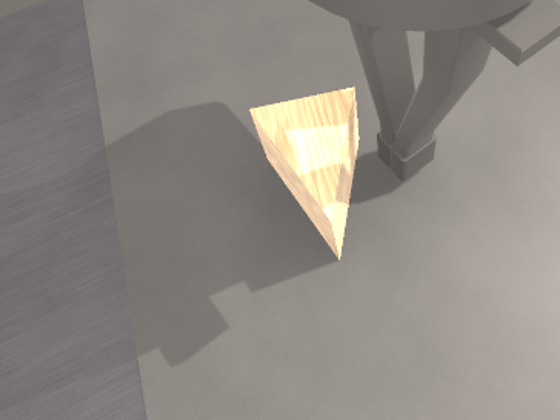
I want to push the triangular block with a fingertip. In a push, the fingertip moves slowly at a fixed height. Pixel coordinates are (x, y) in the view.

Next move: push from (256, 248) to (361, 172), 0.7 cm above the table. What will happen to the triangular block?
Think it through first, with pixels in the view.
In the view, it goes mostly right.
The center of mass is at (316, 161). Projected to the push's height, it's at (320, 176).
The push's line passes below the center of mass.
Pushing right, below the center of mass, turns it counterclockwise.
Answer: It slides, and turns counterclockwise by about 40° (seen from above).
